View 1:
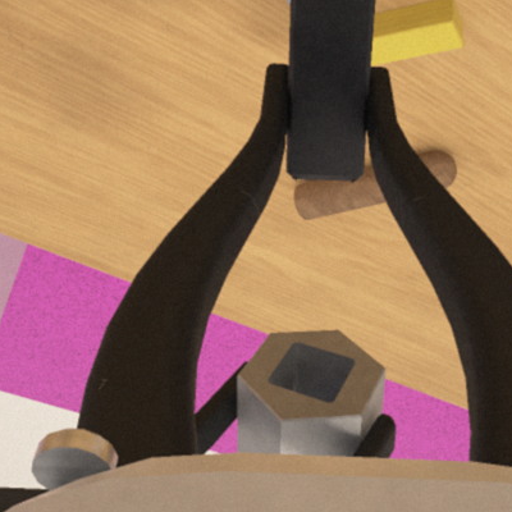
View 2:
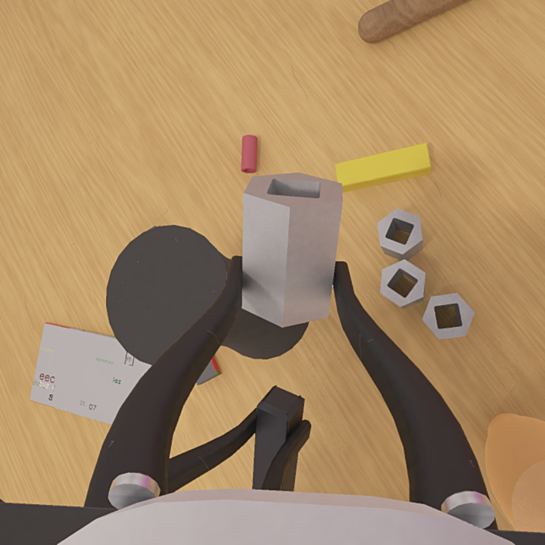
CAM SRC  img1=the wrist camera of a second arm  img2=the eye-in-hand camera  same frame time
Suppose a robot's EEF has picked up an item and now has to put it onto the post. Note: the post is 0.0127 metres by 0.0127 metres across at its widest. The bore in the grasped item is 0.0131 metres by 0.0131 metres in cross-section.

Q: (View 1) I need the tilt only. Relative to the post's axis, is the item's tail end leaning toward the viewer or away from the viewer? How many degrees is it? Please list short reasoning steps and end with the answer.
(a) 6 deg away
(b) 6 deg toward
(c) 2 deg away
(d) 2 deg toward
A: Leading end at (312,370)
10 mm back along its center line: (310,413)
If it were straight, that would be at (310,412)
The difference has a component of 1.1 px toward the viewer
At about 3.91 px/mm, that's 1.1 / 3.91 = 0.3 mm
Its tail end leans asin(0.3 / 10) = 2° that way, so its leading end points away from the viewer
Answer: d
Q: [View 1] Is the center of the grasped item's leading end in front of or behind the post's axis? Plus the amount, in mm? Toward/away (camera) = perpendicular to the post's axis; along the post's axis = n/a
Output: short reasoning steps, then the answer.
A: View 1: leading end at (312,370), post at (323,168)
View 2: leading end at (287,300), post at (281,398)
Let g be the gap along the axis, d the offset away from view 1's camera, and s the offset to the right in view 1
s ≈ -0.4 mm
In view 1 it looks 37.8 mm out along the axis: 0.89 g - 0.45 d = 37.8
In view 2 it looks 27.8 mm out along the axis: 0.73 g + 0.63 d + 0.27 s = 27.8
Solving: g = 40.9 mm, d = -3.1 mm
Answer: In front, 3.1 mm
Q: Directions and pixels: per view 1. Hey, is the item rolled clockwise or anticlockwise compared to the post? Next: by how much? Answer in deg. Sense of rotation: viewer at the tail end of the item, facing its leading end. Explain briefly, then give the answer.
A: Across its leading end, its midline runs from (254,352) to (374,390)
Matched to the post, that would run from (247,368) to (377,373)
So it's rolled about 22° anticlockwise
Answer: Anticlockwise, 22 deg
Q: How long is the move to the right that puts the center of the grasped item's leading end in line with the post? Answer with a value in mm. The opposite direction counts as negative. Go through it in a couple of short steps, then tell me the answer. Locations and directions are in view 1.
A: Leading end at (312,370), post at (323,168)
Gap along the axis ≈ 40.7 mm
Pushed straight on, it lands at (321,176)
Its miss has a component of 2.1 px to the left
Scale that way ≈ 5.94 px/mm
Offset = 2.1 / 5.94 = 0.4 mm
Answer: 0.4
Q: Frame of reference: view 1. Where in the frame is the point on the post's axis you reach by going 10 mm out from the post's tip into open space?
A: (321,219)
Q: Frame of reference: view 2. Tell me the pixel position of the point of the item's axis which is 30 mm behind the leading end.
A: (293,203)
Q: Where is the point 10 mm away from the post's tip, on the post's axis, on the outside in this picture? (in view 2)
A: (283,375)
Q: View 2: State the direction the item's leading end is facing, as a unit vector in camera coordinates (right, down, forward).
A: [-0.04, 0.87, 0.49]
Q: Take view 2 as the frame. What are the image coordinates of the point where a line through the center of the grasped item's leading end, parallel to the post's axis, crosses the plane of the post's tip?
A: (278,404)
